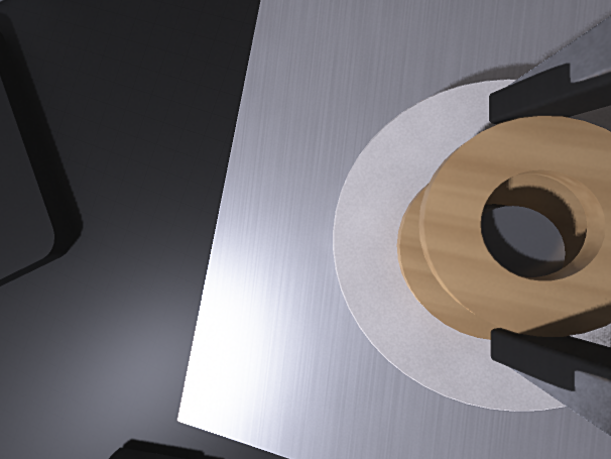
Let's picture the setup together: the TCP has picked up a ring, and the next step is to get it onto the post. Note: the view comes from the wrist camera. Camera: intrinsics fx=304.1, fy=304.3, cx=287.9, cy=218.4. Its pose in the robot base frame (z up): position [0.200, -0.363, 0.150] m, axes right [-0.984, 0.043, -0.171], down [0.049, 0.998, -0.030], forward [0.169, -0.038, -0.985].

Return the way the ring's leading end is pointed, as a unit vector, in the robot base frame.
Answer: [0.00, 0.00, -1.00]
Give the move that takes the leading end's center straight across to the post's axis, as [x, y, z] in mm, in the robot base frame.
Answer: [3.2, 6.5, 0.0]
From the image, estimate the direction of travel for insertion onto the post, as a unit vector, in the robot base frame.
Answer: [0.00, 0.00, -1.00]
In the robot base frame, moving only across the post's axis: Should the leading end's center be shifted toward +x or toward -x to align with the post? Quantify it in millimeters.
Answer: +x, 3.2 mm
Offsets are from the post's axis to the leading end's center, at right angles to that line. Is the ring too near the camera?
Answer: No
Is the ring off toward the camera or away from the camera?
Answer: away from the camera
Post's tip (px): [512, 251]
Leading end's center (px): [527, 225]
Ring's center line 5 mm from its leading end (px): [540, 225]
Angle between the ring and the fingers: 29.8°
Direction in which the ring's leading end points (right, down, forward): [0.17, 0.03, 0.98]
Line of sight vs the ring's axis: 28.3°
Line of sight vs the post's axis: 26.8°
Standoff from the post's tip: 1.1 mm
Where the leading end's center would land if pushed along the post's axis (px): [524, 225]
